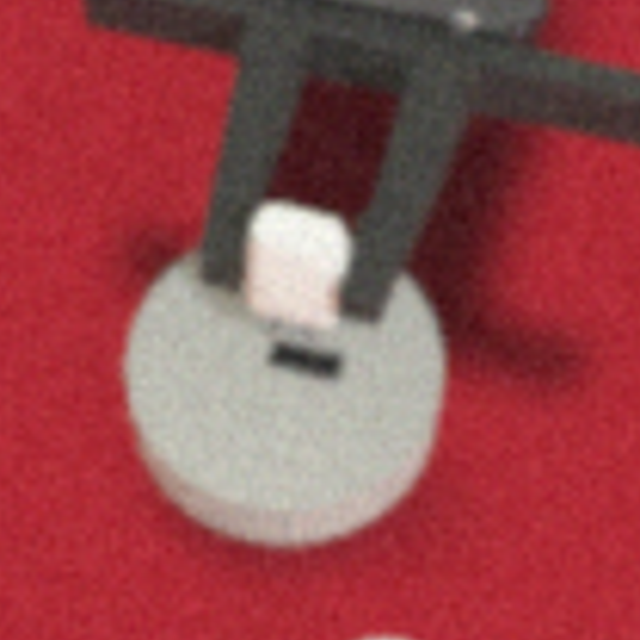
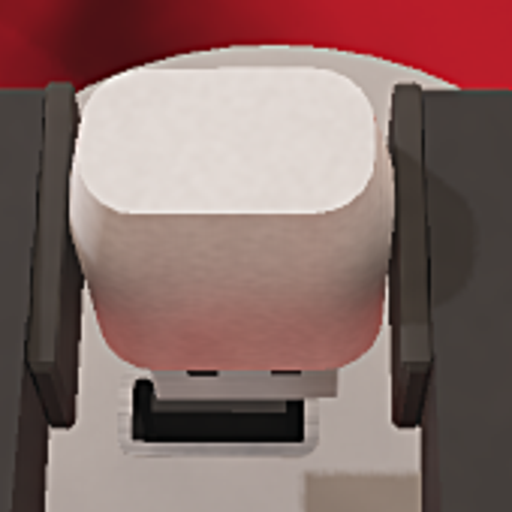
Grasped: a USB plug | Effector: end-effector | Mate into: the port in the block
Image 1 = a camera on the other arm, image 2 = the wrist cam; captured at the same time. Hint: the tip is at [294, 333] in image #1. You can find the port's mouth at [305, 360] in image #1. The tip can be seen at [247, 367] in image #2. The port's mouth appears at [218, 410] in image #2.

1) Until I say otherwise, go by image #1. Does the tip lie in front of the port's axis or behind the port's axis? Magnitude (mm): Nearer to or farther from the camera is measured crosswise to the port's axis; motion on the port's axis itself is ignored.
0.6 mm behind

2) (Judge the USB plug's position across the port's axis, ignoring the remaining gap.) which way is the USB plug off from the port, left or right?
left

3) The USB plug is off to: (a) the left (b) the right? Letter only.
a

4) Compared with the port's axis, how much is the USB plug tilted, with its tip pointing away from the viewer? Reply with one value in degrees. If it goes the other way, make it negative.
-1

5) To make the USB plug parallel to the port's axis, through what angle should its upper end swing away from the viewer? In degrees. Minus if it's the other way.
-1
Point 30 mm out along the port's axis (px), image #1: [307, 275]
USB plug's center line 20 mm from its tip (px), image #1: [296, 274]
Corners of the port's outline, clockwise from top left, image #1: [277, 340], [341, 357], [334, 379], [270, 362]
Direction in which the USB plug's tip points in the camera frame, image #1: [0.01, 0.58, 0.81]
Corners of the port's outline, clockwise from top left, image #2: [133, 378], [305, 380], [304, 443], [130, 442]
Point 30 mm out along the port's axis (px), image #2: [198, 227]
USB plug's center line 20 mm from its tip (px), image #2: [236, 246]
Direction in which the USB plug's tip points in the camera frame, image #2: [0.01, 0.44, 0.90]
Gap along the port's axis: 8.6 mm
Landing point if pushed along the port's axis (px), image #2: [250, 411]
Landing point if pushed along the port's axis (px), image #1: [294, 356]
